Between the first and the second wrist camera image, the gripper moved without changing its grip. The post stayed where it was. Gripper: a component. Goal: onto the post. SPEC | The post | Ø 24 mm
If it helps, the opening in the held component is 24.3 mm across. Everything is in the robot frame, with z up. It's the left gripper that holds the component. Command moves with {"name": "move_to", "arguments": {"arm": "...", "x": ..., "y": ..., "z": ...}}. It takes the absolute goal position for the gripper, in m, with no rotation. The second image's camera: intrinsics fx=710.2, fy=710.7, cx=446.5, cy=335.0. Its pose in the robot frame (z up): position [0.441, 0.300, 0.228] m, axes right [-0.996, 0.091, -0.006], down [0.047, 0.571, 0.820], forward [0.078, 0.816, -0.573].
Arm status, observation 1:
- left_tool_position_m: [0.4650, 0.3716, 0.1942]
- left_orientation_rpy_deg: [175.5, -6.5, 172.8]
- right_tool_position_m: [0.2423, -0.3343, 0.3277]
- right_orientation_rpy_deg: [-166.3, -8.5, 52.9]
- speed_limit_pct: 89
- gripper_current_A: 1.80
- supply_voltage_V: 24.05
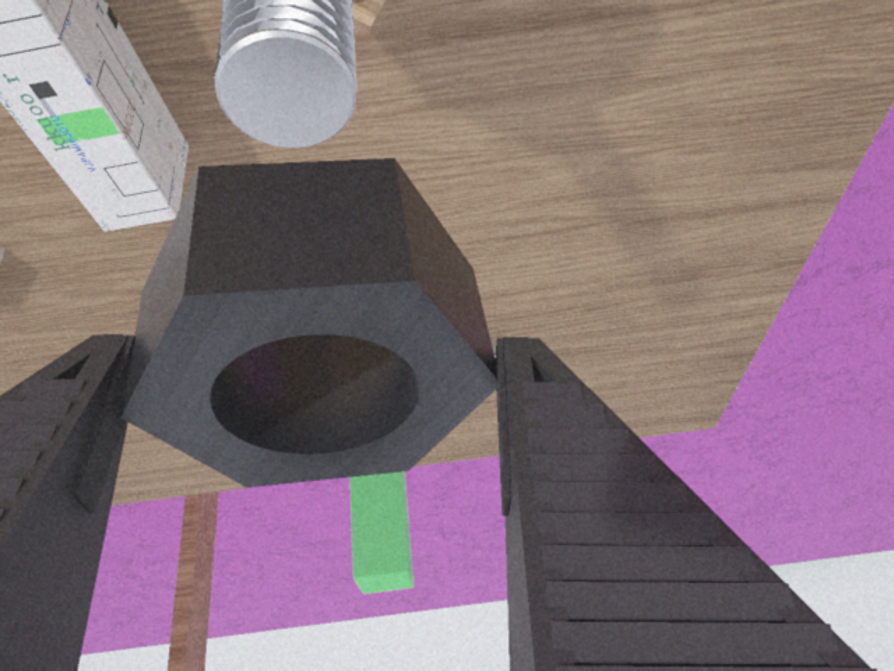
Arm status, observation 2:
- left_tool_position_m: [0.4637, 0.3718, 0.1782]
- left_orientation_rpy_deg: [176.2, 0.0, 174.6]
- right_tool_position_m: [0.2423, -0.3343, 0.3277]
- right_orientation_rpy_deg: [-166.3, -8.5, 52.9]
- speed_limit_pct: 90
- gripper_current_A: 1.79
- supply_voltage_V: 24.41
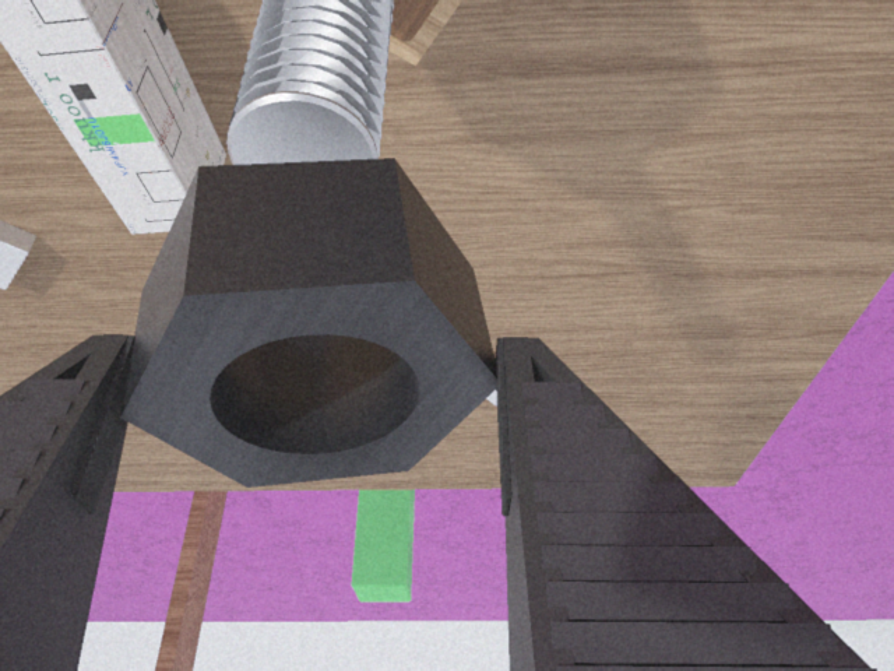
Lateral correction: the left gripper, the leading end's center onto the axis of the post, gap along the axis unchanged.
{"name": "move_to", "arguments": {"arm": "left", "x": 0.4679, "y": 0.3712, "z": 0.1782}}
